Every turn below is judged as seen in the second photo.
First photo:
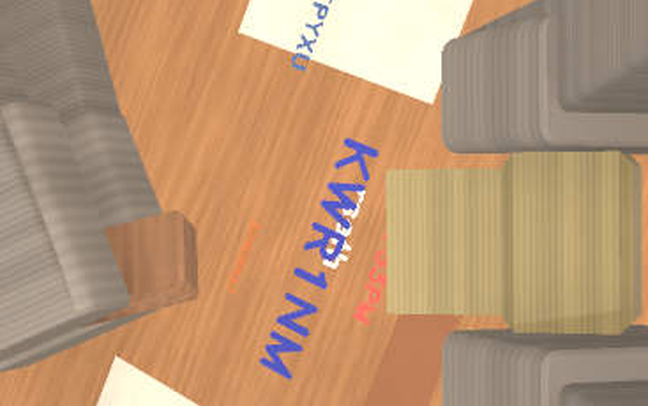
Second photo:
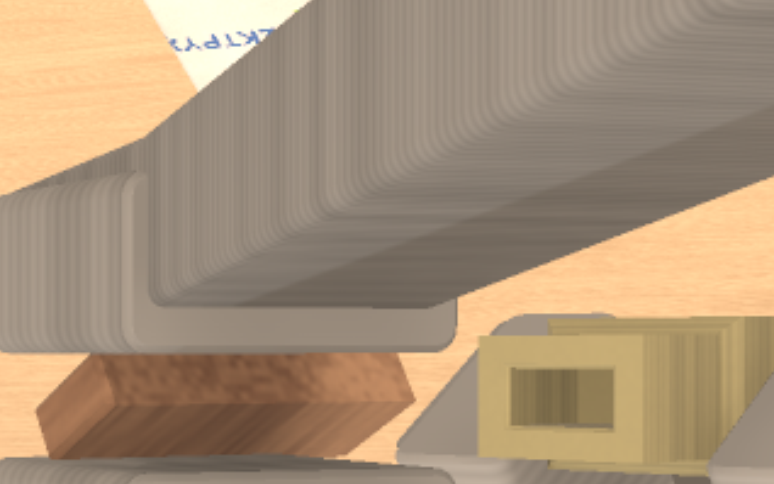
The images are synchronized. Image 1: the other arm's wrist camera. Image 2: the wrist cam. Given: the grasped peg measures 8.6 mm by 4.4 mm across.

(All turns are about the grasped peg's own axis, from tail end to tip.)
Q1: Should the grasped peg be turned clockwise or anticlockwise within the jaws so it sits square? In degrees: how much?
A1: Clockwise, 29°
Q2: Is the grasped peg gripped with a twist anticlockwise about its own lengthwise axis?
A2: Yes
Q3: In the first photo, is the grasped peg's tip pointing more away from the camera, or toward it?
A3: Toward
